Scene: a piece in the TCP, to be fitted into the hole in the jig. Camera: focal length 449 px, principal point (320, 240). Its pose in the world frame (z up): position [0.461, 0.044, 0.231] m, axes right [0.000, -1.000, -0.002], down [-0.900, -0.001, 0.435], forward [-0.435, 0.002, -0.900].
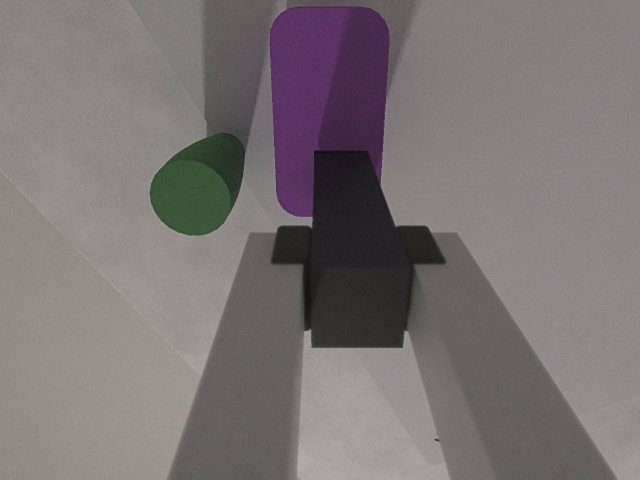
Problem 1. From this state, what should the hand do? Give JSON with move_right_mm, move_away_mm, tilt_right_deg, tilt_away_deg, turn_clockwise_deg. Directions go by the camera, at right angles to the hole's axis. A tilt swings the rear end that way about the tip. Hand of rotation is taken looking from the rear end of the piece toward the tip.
{"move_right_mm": -0.1, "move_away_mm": 0.0, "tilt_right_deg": 0, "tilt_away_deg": 0, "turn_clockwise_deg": 0}
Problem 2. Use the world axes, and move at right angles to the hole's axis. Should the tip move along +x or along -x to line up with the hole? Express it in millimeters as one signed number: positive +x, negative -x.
-0.1
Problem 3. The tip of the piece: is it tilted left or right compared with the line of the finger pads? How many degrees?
0 degrees
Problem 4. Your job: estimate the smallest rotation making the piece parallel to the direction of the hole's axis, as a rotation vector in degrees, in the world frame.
[0, 0, 0]
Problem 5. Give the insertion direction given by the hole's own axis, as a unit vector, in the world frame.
[0.00, 0.00, -1.00]
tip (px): (341, 179)
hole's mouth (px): (340, 176)
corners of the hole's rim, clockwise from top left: (313, 150), (368, 150), (366, 202), (314, 202)
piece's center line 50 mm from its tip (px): (348, 232)
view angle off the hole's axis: 18 degrees
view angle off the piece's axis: 18 degrees
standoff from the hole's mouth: 3.0 mm
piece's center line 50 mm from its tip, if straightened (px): (348, 232)
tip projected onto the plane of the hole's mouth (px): (340, 176)
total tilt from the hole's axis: 0 degrees
